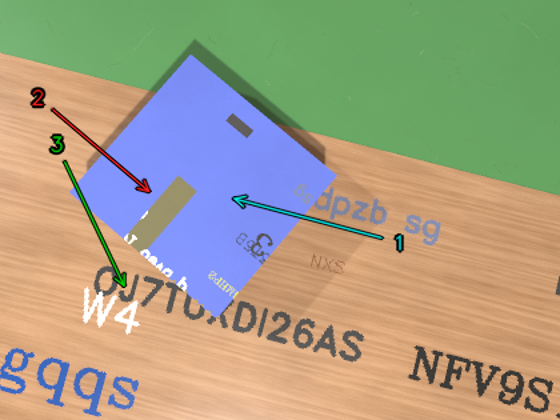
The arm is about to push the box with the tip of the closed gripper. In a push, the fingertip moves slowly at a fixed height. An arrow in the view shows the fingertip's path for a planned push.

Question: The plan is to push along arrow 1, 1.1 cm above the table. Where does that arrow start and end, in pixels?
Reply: From (381, 237) to (234, 198)

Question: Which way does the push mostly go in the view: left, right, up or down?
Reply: left

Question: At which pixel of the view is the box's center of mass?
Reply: (204, 188)

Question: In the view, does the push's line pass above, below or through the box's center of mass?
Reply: Through it

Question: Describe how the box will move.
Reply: It slides along with almost no turn.
